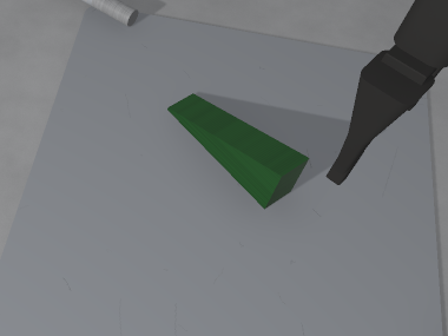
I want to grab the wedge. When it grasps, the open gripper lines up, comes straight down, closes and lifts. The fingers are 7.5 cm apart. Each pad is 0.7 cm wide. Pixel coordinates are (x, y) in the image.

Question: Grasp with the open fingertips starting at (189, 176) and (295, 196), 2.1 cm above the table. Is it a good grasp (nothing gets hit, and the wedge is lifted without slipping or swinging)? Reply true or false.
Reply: false
